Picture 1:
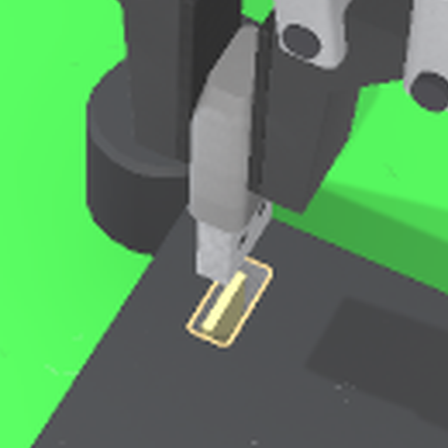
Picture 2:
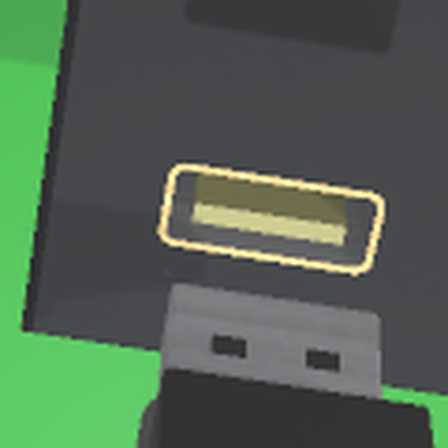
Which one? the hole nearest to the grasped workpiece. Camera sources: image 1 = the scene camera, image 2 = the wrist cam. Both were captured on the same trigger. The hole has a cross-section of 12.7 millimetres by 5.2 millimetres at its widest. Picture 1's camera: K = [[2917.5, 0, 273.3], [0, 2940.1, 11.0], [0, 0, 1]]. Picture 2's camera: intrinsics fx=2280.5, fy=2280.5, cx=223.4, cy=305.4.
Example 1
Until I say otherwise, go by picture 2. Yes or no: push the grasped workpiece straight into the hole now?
Yes. It's lined up and straight, so guide it straight in.
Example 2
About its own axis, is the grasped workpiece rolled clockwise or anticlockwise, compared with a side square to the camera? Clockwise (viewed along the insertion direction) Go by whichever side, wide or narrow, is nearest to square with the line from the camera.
clockwise
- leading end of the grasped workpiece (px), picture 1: (234, 244)
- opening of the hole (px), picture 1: (230, 299)
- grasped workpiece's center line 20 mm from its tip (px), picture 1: (240, 145)
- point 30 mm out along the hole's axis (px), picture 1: (239, 154)
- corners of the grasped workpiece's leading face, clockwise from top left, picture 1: (239, 202), (272, 216), (228, 287), (195, 273)
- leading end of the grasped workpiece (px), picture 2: (269, 327)
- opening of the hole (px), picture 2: (271, 219)
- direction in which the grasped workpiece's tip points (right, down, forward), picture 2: [0.03, -0.56, 0.83]
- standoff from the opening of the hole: 11.8 mm
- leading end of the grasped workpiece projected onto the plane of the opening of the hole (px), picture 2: (271, 219)
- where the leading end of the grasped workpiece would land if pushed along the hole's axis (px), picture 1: (230, 299)
